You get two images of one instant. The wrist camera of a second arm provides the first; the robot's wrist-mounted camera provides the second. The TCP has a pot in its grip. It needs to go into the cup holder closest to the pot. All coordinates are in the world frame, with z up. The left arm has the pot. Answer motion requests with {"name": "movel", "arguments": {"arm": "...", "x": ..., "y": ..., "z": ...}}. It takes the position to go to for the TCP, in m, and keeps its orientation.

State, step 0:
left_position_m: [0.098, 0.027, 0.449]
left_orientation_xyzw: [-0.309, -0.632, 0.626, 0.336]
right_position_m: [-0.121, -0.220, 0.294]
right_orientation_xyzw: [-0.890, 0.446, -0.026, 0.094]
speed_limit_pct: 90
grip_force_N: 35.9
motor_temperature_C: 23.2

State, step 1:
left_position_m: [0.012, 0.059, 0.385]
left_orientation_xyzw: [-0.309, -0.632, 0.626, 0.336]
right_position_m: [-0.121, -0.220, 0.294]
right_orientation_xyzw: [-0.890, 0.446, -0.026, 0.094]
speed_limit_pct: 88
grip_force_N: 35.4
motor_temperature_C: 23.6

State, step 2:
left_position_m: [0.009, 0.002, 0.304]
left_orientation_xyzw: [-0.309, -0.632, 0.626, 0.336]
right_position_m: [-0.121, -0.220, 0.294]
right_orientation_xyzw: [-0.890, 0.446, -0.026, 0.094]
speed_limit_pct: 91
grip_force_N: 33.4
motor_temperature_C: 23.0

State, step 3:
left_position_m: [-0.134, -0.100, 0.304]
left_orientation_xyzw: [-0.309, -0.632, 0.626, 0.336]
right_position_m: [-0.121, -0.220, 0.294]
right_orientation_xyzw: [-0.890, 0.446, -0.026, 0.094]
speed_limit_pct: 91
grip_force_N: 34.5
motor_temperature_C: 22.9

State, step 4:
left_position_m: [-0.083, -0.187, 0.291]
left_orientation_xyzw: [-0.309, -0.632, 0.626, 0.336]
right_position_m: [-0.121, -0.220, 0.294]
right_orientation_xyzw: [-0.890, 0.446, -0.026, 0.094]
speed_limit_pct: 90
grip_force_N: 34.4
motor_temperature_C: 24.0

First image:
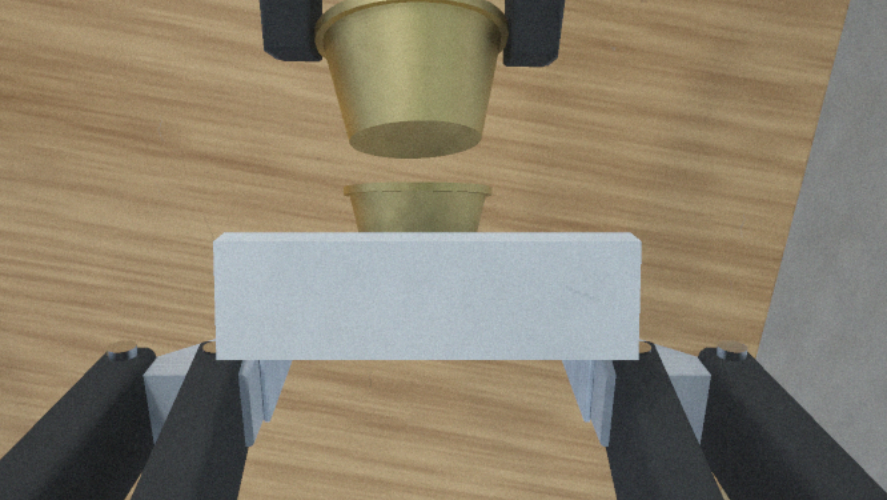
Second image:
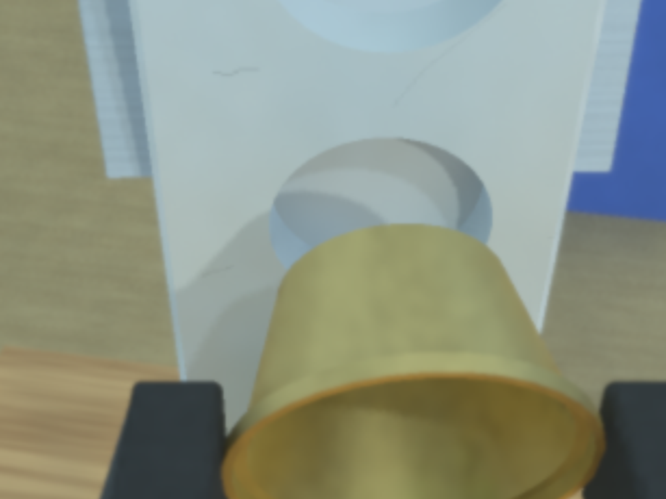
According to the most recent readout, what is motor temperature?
24.0 C
